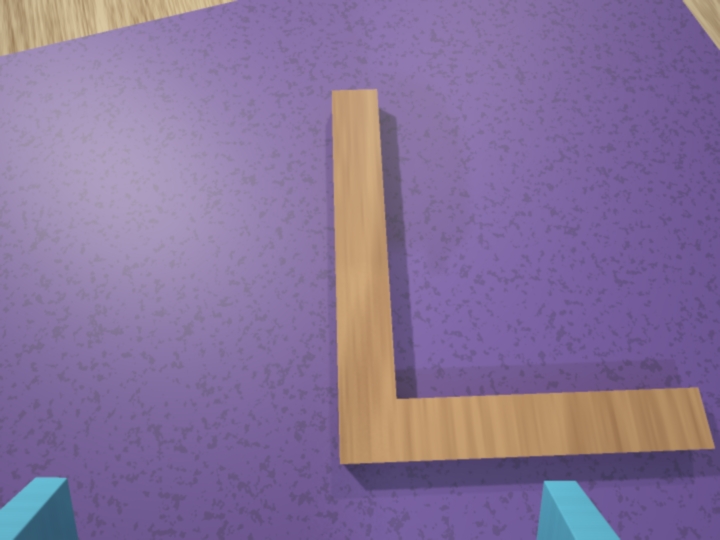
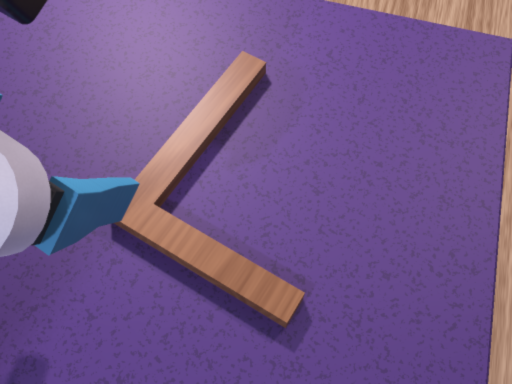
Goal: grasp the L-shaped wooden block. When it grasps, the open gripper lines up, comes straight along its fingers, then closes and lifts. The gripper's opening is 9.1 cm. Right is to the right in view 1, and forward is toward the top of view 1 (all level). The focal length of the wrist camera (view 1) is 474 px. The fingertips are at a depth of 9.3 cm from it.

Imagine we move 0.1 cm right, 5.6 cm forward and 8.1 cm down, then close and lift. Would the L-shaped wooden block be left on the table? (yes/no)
no

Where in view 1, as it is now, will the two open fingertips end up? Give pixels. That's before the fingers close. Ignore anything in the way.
(221, 333) and (449, 334)
